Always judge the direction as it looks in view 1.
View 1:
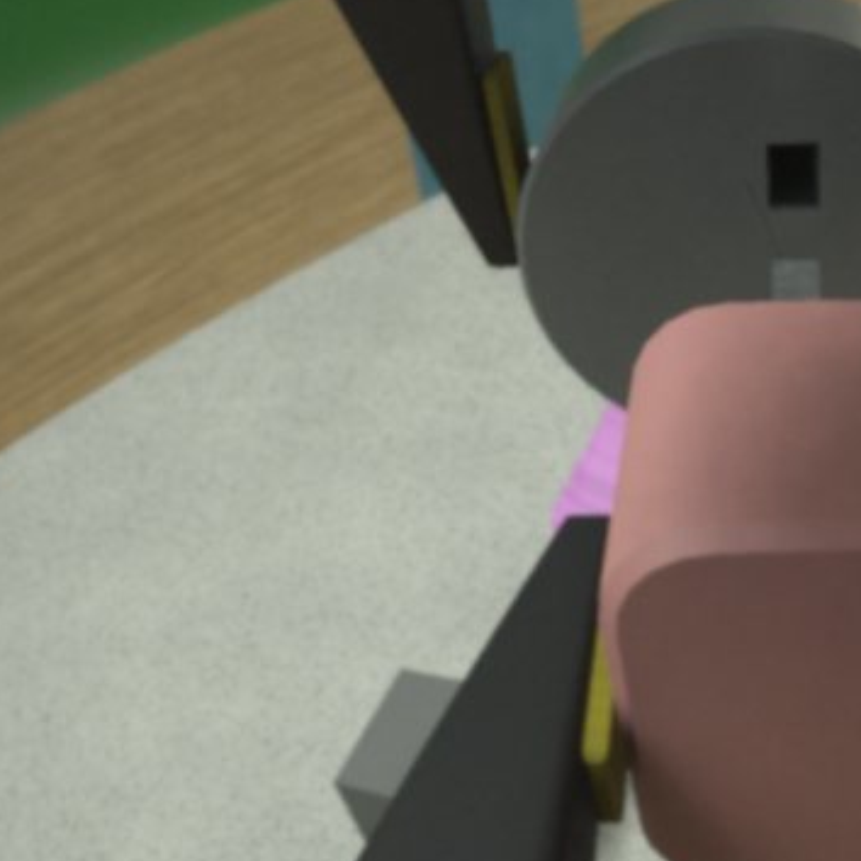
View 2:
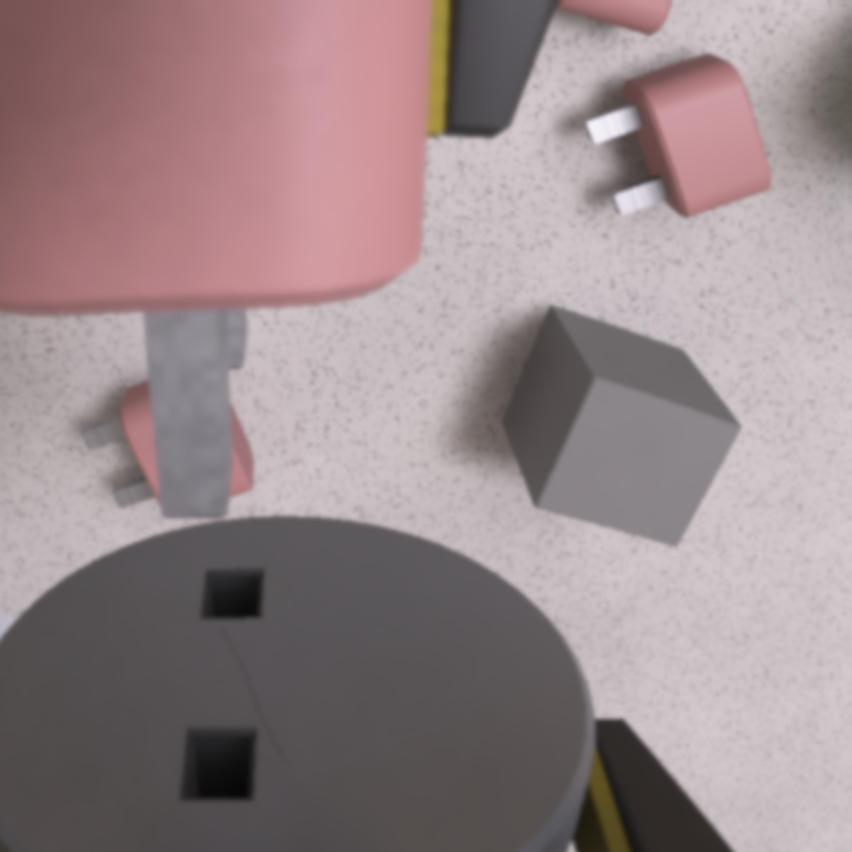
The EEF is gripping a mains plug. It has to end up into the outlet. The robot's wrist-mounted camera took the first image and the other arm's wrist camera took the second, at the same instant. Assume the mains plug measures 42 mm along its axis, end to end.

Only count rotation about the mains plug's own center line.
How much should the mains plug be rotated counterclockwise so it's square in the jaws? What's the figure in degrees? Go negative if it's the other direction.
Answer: 0
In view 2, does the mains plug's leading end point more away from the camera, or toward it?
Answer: Away
